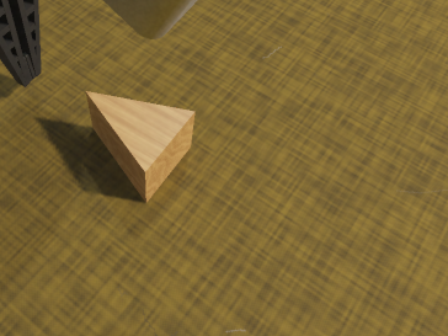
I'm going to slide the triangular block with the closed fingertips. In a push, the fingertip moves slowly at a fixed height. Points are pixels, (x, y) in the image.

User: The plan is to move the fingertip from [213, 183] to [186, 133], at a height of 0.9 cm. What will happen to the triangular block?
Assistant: It slides, and turns counterclockwise by about 20° (seen from above).
